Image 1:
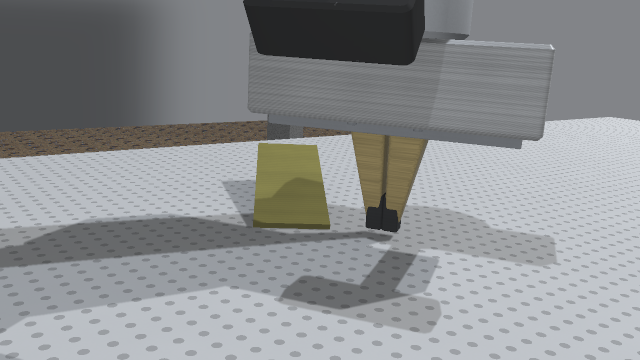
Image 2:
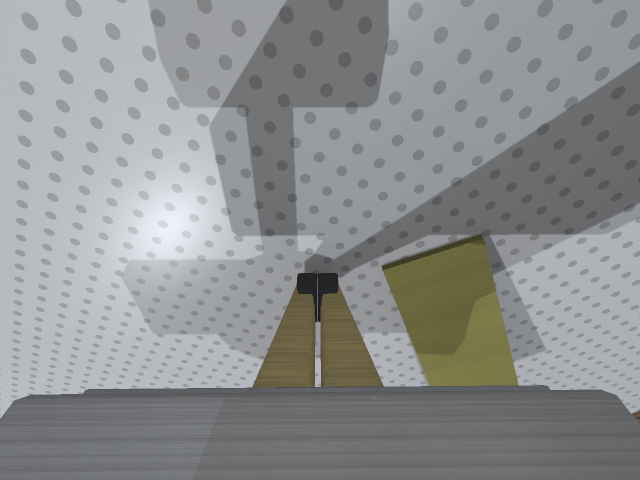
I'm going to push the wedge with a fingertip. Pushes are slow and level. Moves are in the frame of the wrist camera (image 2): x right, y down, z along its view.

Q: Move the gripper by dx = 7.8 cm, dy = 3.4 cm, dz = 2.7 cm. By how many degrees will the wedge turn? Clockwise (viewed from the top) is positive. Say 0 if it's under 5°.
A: 29

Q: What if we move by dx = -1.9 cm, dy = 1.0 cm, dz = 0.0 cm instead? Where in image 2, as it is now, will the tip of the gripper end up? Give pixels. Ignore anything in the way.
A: (274, 304)
